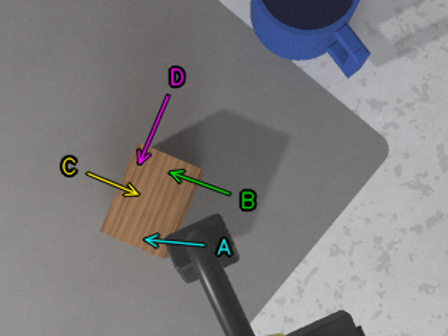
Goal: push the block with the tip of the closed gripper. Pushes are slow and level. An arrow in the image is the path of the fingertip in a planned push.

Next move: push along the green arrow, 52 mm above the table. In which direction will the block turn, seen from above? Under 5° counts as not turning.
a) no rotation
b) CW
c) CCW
c
